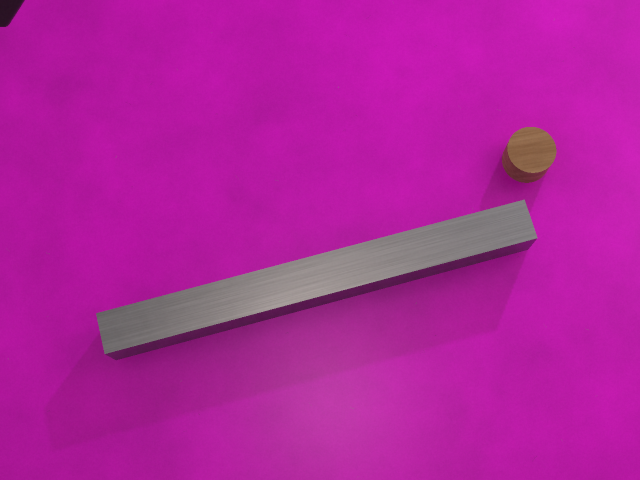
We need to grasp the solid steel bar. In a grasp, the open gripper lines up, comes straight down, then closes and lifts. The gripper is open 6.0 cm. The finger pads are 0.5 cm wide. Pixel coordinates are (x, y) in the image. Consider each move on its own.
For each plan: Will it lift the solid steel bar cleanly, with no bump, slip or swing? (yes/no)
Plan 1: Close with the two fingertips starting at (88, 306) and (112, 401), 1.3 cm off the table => no
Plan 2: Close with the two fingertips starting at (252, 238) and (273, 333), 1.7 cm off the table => no
